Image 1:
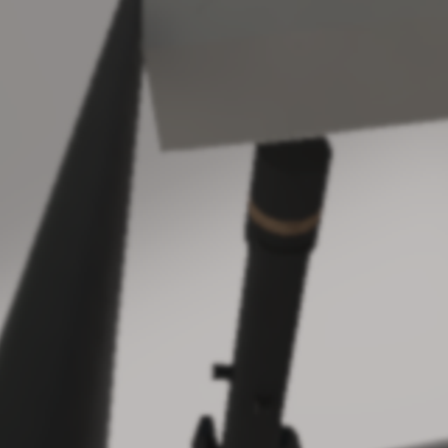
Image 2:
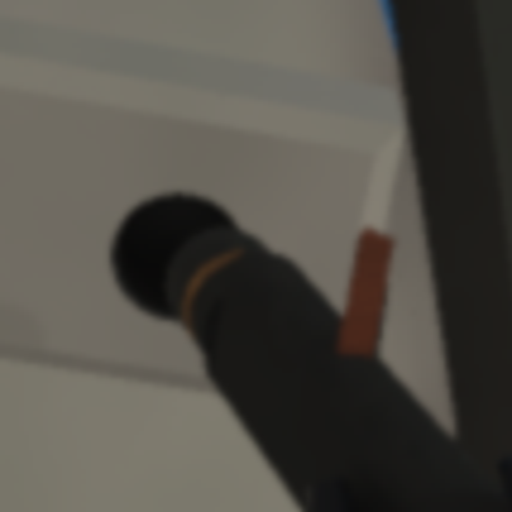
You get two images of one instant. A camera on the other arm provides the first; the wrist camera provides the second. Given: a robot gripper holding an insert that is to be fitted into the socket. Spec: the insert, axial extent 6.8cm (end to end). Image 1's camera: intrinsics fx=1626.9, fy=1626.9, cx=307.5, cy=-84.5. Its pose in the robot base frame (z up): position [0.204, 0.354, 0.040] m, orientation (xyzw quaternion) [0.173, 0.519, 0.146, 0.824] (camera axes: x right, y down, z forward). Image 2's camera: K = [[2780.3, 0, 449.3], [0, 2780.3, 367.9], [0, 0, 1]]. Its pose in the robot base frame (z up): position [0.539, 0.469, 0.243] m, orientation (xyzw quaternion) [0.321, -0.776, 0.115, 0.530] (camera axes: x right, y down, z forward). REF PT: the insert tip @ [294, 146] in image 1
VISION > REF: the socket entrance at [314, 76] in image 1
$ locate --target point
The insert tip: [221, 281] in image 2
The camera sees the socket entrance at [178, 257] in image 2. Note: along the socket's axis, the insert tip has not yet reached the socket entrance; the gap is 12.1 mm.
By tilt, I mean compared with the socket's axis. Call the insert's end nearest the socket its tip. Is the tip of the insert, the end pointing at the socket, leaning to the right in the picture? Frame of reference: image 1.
Yes
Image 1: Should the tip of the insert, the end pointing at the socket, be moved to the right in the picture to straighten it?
No
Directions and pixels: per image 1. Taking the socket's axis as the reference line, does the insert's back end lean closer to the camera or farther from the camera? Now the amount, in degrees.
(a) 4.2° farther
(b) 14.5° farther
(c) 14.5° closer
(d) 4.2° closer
a
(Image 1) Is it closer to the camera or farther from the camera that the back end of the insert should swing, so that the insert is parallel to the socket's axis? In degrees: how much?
Closer, 4.2°
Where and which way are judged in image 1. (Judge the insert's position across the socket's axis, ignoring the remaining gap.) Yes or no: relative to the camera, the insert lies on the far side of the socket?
Yes
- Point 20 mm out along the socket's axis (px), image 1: [328, 206]
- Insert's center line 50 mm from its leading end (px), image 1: [254, 410]
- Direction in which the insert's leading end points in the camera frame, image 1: [0.12, -0.80, -0.59]
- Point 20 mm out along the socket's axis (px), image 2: [175, 332]
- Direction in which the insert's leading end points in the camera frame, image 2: [-0.28, -0.29, 0.91]
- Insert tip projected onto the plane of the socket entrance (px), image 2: [220, 238]
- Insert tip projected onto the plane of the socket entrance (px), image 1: [284, 66]
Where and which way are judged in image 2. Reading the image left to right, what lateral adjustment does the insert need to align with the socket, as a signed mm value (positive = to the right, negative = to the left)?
-3.6 mm
